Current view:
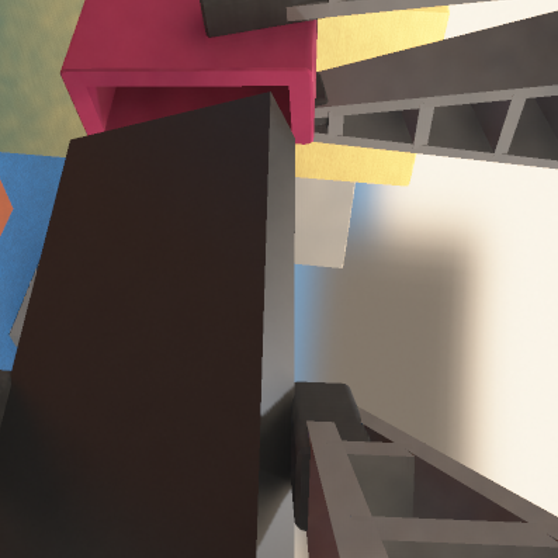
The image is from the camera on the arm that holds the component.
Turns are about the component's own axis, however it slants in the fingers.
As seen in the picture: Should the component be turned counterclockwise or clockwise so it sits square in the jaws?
Clockwise

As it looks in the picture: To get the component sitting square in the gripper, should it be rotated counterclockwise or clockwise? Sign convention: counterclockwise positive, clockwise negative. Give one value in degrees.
-22
